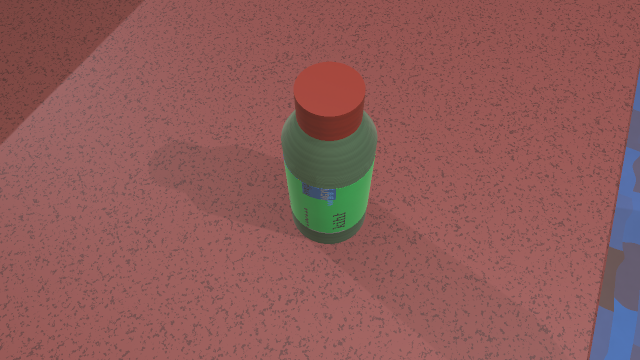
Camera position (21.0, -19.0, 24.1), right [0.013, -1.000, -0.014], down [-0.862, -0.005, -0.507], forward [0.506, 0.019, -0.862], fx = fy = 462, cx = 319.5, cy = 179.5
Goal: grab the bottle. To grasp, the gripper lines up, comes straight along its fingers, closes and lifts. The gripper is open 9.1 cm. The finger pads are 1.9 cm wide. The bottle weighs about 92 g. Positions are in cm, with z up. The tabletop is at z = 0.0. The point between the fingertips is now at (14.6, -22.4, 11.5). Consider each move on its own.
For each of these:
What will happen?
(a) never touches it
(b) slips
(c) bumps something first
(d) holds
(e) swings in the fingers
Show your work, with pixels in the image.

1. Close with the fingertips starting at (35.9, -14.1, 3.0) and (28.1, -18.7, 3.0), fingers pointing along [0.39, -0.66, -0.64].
Open fingertips: (241, 140) and (322, 277)
Their height above the table: 3.0 cm
Way in: clear.
Between the pads: nothing. They close 0.1 cm short of it.
Answer: a

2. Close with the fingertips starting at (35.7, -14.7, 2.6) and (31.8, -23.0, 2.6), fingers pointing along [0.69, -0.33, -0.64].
Open fingertips: (253, 149) and (405, 211)
Their height above the table: 2.6 cm
Way in: clear.
The fingers overlap it by 4.2 cm from their tips.
Width at the pads: 4.3 cm
Once gripped, the pads press on it head-on.
Weight: about 92 g
Center of mass: (329, 168)
The pads can hold that.
Answer: d

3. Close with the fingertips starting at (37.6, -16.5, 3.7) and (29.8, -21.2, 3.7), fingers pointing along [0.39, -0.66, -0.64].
Open fingertips: (285, 109) and (374, 239)
Their height above the table: 3.7 cm
Way in: clear.
The fingers overlap it by 3.7 cm from their tips.
Width at the pads: 4.2 cm
Once gripped, the pads press on it head-on.
Weight: about 92 g
Center of mass: (329, 168)
The pads can hold that.
Answer: d

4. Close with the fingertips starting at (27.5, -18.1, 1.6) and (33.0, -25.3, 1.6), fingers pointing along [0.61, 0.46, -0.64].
Open fingertips: (309, 298) and (443, 200)
Their height above the table: 1.6 cm
Way in: clear.
Between the pads: nothing. They close 1.6 cm short of it.
Answer: a
